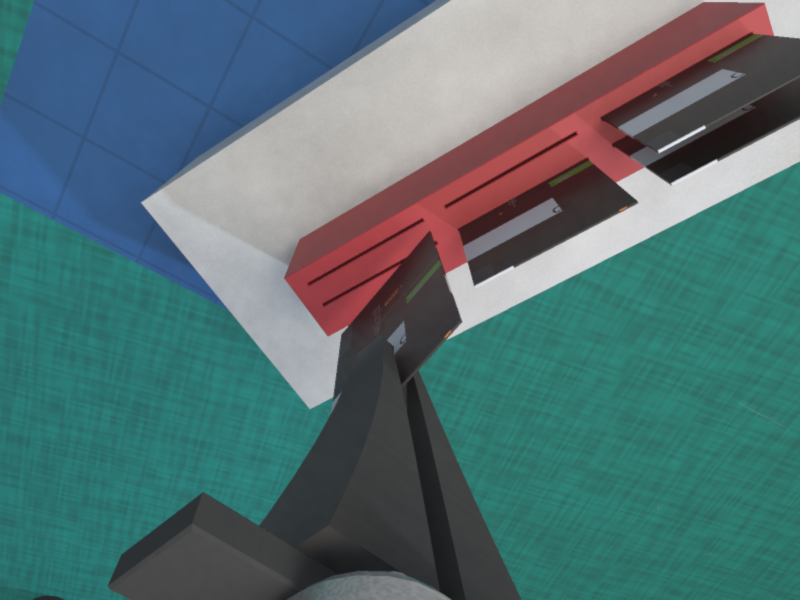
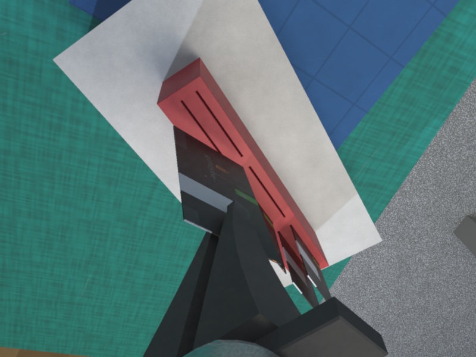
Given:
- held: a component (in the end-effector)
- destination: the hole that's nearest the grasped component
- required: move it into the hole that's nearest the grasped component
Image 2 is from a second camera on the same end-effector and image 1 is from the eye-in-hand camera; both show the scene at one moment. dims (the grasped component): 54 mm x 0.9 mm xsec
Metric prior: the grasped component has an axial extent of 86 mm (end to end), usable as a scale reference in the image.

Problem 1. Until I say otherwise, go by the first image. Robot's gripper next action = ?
Tilt the component's back end 6 deg to the far side, pivoting on its tip. Turn it 20 deg clockwise, as seen from its back end. Shift the component 2.8 mm left and 2.0 mm to the far side. Then slide it straight in.
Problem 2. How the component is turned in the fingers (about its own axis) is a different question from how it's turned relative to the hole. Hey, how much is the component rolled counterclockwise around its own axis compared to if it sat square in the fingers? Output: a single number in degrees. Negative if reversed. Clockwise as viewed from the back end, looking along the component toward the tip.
7
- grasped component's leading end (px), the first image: (384, 284)
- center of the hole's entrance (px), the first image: (378, 274)
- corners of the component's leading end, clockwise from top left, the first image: (426, 233), (428, 234), (345, 333), (343, 331)
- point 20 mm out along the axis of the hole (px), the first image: (376, 296)
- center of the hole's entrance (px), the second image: (206, 134)
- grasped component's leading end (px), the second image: (210, 147)
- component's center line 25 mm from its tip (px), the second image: (215, 168)
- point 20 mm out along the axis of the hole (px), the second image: (207, 148)
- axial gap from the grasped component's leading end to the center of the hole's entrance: 13.1 mm
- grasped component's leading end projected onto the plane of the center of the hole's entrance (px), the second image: (209, 138)
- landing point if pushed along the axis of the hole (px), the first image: (385, 270)
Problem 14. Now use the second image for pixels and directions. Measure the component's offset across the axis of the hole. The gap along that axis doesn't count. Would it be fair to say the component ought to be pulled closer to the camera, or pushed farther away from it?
pulled
